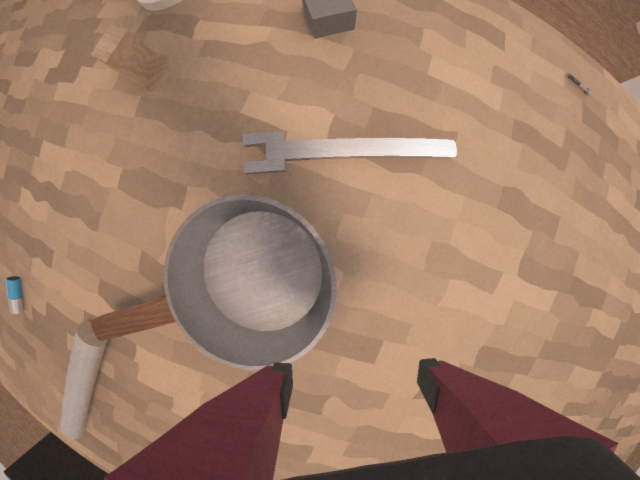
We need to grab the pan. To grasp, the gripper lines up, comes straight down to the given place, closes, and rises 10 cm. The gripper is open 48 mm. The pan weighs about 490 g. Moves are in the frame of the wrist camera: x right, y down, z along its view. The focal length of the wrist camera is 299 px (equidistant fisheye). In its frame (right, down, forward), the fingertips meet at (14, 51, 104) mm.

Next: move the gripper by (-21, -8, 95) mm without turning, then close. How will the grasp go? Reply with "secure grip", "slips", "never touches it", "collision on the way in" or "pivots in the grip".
never touches it
